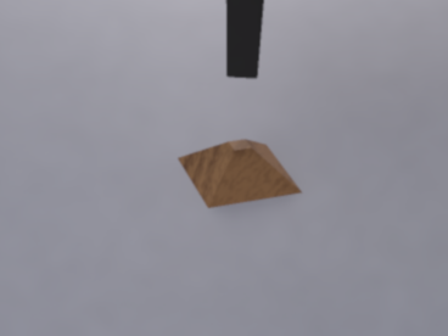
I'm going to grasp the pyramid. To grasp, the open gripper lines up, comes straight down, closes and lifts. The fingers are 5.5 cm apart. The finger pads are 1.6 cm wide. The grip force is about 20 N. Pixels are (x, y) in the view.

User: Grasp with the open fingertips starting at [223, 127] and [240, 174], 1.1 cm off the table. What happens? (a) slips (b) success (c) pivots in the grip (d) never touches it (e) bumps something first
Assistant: a
